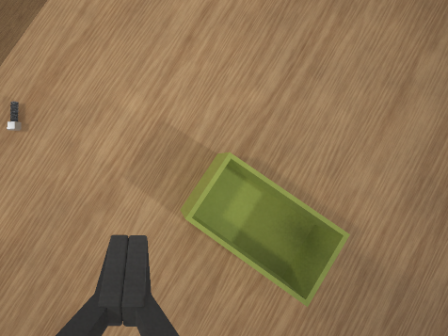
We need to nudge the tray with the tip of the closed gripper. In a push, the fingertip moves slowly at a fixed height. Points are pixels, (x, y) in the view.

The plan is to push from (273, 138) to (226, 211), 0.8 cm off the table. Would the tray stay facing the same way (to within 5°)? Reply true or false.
false
